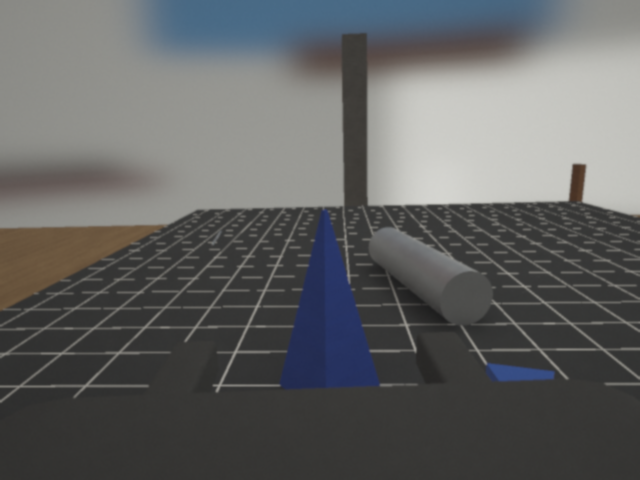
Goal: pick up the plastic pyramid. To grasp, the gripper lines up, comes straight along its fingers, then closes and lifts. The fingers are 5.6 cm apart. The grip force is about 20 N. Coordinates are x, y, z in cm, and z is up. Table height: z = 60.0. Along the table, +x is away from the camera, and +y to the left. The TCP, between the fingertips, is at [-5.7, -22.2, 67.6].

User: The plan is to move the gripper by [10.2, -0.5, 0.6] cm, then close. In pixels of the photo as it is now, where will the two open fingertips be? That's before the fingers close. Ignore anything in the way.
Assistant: [273, 245] and [383, 242]

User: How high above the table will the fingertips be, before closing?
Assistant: 8.2 cm

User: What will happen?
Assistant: It slips out of the fingers as they lift.

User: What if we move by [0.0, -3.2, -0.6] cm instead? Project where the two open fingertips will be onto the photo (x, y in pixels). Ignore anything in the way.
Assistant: [333, 373] and [528, 365]

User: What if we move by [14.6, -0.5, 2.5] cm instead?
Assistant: [279, 198] and [373, 195]

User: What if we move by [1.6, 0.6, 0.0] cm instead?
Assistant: [209, 332] and [385, 325]

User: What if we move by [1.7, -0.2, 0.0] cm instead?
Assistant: [235, 330] and [410, 324]

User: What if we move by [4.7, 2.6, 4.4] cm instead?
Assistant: [166, 186] and [319, 181]

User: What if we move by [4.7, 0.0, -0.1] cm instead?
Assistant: [246, 300] and [389, 295]

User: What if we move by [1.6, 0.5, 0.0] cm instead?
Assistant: [212, 332] and [388, 326]
